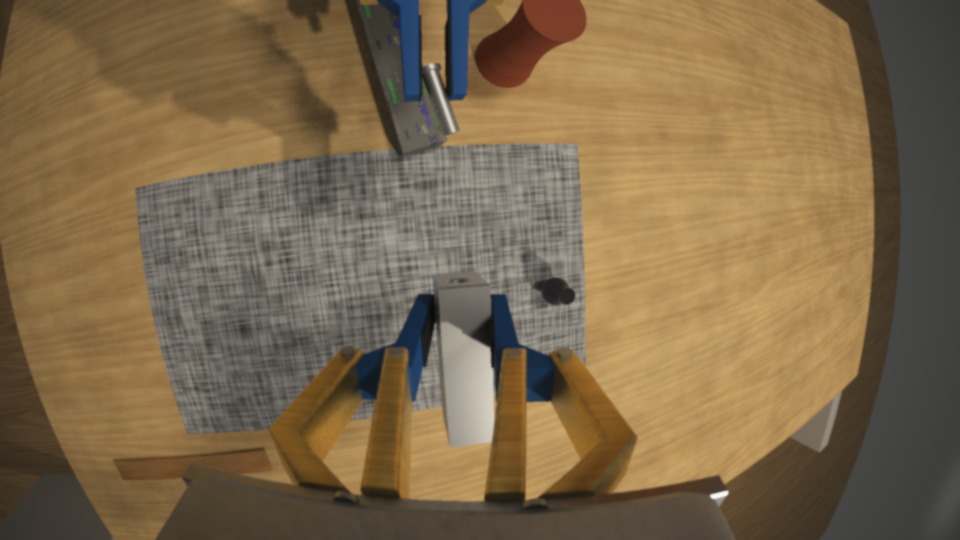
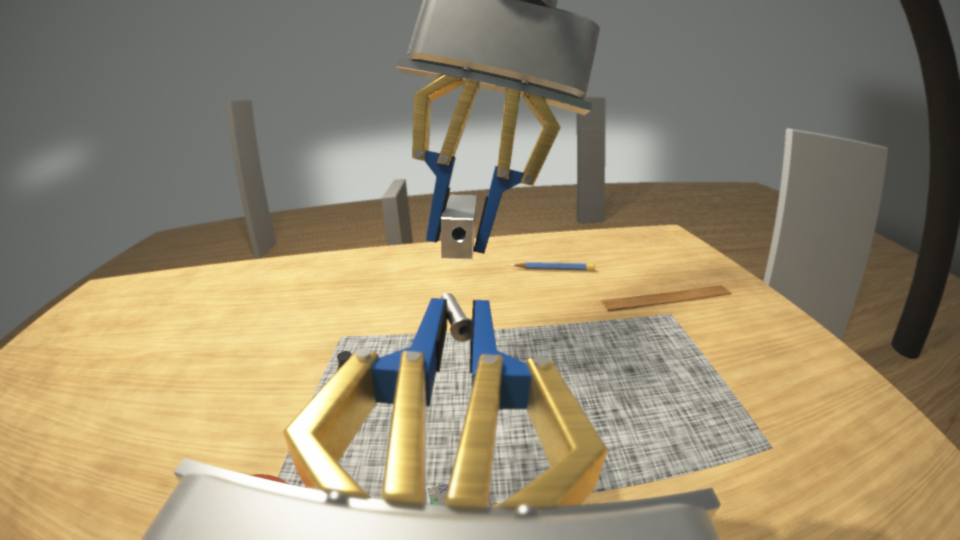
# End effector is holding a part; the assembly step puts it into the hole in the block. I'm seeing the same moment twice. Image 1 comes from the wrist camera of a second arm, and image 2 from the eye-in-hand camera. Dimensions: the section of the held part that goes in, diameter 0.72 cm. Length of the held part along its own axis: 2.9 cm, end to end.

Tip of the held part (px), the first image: x=451, y=133
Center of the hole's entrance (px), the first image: x=458, y=280
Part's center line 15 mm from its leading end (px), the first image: x=439, y=98
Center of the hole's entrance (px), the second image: x=458, y=234
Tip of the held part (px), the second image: x=447, y=300
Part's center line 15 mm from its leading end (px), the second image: x=455, y=315
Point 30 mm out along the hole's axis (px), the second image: x=454, y=251
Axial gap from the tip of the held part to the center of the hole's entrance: 56 mm
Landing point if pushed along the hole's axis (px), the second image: x=455, y=257
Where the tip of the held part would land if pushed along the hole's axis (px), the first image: x=457, y=273

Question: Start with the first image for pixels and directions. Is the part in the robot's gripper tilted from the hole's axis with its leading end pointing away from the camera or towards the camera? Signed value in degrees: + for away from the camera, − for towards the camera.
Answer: 4

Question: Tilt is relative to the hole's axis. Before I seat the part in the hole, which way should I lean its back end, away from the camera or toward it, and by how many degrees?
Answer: Away from the camera, by 4 degrees.

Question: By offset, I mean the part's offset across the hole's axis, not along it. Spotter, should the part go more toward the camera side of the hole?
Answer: Yes

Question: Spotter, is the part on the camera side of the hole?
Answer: No

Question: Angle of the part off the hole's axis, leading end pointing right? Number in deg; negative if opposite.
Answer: 17

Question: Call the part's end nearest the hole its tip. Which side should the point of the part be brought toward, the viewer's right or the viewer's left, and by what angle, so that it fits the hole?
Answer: The viewer's left, 17°

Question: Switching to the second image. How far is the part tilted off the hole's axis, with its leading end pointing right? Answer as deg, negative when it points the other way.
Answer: -17

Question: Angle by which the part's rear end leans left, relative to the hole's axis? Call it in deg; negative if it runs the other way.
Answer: -17
